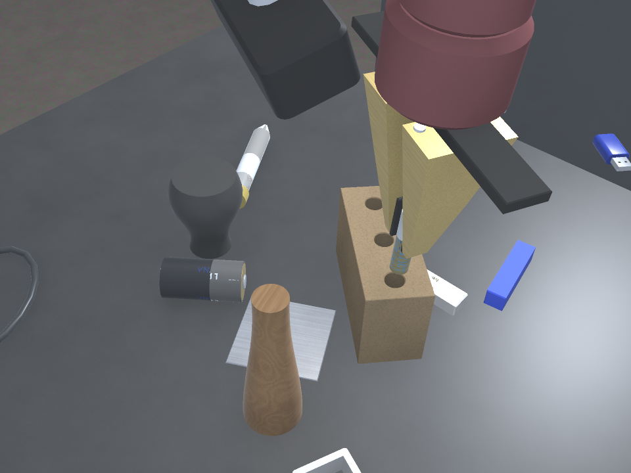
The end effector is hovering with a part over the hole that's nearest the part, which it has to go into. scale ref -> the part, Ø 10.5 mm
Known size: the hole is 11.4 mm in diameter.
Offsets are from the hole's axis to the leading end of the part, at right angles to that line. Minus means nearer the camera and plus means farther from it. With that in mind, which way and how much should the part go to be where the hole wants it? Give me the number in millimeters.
-2.1 mm

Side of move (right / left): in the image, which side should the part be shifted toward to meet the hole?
Left
